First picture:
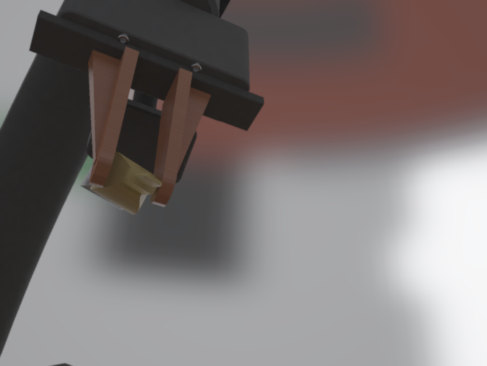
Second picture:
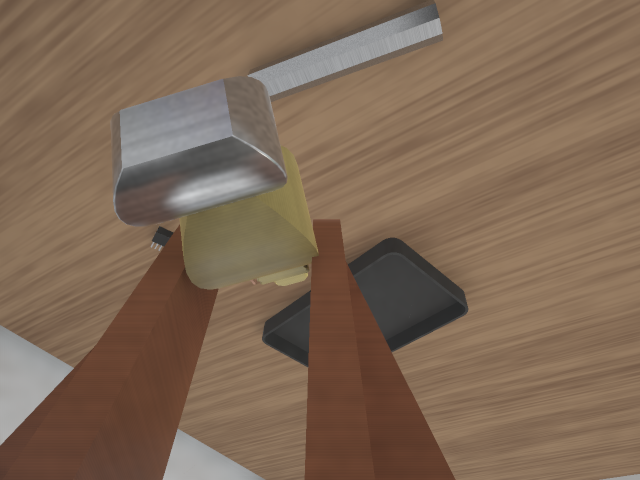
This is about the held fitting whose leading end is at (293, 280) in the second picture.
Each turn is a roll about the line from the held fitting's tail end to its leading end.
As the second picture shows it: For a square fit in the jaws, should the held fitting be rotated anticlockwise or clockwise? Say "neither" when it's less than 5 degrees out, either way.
clockwise
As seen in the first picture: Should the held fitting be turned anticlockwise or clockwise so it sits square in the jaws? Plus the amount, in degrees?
anticlockwise, 13 degrees
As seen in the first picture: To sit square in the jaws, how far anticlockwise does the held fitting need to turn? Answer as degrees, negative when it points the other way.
13
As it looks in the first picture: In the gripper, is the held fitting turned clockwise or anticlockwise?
clockwise
